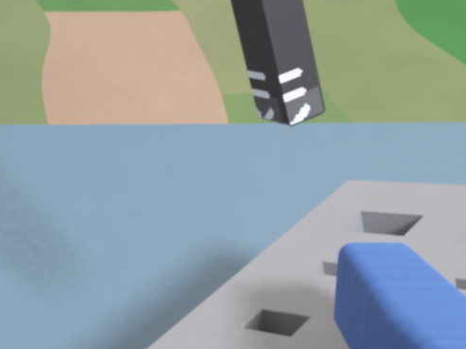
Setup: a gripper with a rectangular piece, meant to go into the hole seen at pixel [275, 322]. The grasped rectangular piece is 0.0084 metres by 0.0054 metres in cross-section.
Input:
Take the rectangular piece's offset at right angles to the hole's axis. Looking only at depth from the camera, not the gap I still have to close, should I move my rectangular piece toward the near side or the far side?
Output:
Toward the far side.
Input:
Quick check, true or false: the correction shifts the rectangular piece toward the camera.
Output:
False
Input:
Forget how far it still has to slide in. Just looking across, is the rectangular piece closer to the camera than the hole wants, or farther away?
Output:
closer
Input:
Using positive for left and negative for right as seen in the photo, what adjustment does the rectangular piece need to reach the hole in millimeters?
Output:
+8 mm
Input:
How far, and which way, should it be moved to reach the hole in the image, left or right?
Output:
8 mm left
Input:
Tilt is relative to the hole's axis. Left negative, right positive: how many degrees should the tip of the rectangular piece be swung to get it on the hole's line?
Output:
-2°
